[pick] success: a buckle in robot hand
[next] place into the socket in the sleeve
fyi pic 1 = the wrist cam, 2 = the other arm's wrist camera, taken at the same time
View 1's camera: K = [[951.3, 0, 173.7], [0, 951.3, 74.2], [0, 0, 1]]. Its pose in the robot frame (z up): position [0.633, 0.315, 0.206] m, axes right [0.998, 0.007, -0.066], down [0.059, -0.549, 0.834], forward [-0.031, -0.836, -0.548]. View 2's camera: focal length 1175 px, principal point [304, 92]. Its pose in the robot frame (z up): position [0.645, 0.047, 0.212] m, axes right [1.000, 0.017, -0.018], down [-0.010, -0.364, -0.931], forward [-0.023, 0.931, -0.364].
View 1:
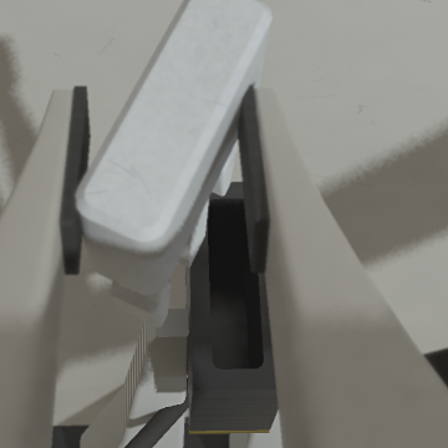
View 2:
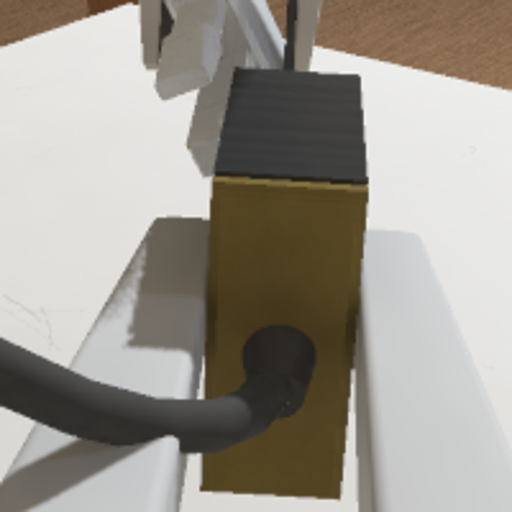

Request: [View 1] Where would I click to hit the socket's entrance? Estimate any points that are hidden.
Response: [234, 279]
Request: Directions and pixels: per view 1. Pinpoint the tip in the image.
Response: [175, 242]
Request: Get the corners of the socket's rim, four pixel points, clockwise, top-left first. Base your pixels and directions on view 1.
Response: [206, 198], [253, 198], [264, 368], [212, 369]
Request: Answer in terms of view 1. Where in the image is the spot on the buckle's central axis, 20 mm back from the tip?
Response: [176, 190]
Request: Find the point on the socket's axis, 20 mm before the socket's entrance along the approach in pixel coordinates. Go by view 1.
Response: [242, 228]
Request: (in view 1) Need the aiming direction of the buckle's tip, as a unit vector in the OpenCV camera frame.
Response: [-0.01, 0.49, 0.87]
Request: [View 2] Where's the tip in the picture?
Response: [218, 155]
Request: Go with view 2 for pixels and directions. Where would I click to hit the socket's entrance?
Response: [288, 208]
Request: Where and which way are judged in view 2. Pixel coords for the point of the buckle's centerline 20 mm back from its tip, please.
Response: [230, 88]
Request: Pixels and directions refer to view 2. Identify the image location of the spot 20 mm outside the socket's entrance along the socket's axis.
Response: [293, 138]
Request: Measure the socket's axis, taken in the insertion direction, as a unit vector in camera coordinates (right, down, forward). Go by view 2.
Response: [-0.02, 0.37, -0.93]
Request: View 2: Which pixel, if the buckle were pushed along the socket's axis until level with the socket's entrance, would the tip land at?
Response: [208, 206]
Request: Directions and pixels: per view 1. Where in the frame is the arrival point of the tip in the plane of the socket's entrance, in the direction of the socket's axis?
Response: [175, 277]
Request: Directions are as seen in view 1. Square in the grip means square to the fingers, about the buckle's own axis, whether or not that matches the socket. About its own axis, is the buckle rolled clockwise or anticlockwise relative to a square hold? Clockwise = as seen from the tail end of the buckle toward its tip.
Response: Clockwise
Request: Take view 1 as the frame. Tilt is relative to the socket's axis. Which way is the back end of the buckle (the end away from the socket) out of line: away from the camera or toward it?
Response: Toward it
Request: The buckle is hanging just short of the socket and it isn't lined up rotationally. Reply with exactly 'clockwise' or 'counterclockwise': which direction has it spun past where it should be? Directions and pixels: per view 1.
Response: clockwise
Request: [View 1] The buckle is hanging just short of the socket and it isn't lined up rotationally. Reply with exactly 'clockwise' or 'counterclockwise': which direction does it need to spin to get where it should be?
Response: counterclockwise
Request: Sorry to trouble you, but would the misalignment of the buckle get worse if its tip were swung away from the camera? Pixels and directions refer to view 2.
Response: Yes
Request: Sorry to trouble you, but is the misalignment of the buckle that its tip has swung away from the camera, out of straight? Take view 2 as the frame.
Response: Yes
